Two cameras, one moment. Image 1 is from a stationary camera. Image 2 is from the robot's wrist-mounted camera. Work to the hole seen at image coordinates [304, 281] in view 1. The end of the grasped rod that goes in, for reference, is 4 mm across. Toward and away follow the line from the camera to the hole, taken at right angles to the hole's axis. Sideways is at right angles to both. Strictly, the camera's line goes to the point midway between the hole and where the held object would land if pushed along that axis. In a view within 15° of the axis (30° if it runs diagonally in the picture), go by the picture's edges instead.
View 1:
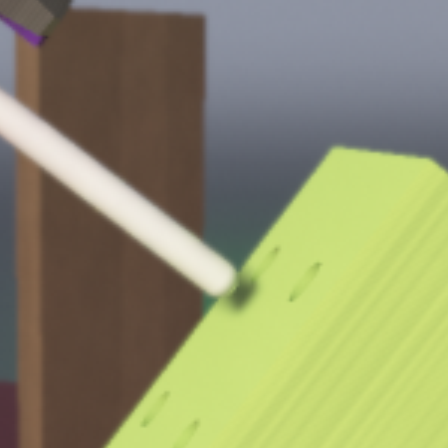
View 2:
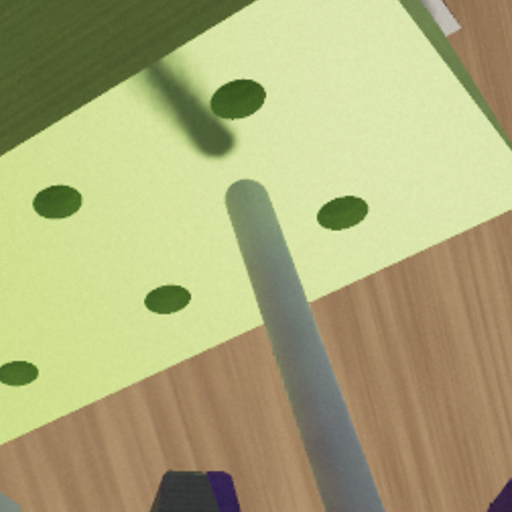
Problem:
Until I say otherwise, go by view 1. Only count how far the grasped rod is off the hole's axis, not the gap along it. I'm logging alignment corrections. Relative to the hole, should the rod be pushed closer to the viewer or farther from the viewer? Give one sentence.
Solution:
It should be pushed closer to the viewer.
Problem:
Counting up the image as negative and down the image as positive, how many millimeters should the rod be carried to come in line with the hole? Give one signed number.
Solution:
-5.2 mm
